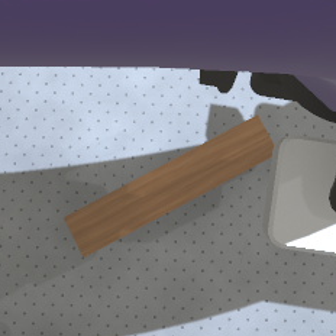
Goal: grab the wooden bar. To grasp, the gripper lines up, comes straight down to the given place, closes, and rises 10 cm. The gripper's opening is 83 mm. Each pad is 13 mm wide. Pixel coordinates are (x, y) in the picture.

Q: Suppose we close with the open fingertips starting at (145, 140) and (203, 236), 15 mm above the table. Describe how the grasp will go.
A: It's held firmly, and lifts cleanly.
